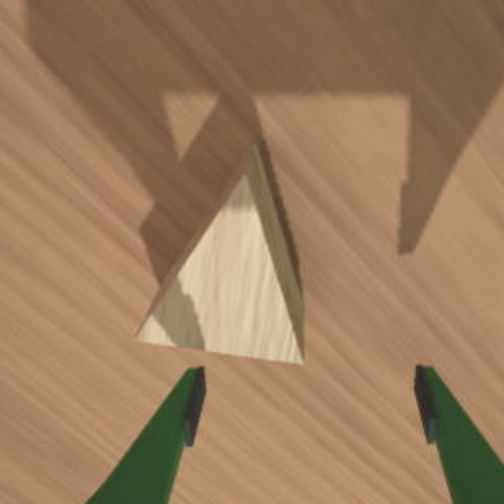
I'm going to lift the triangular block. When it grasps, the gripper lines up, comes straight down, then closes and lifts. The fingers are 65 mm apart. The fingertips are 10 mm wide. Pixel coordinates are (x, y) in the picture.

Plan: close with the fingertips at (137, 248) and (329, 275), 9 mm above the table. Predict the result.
It's held firmly, and lifts cleanly.
